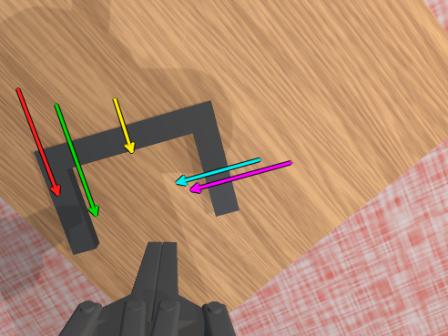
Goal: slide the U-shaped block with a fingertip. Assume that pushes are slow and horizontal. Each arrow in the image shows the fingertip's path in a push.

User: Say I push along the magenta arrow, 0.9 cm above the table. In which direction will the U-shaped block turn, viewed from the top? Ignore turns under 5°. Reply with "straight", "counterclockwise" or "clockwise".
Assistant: clockwise
